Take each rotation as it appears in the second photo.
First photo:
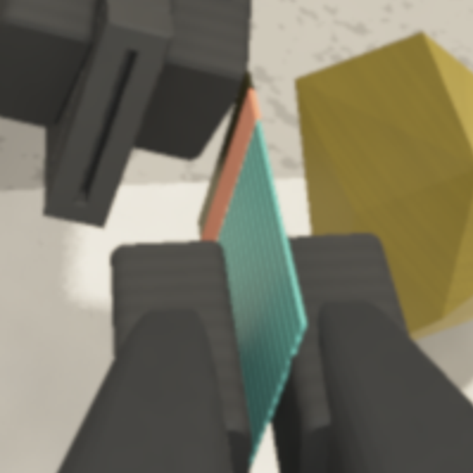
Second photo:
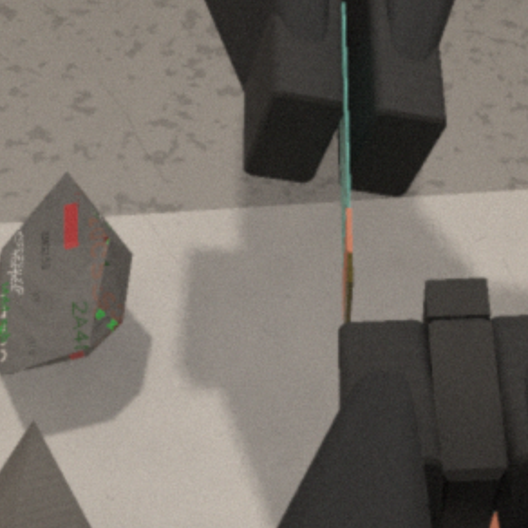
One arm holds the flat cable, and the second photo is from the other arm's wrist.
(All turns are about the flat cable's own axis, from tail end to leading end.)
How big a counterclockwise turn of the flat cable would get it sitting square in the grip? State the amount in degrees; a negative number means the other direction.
-15
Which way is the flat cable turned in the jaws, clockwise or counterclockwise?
counterclockwise
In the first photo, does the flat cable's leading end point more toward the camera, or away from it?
away
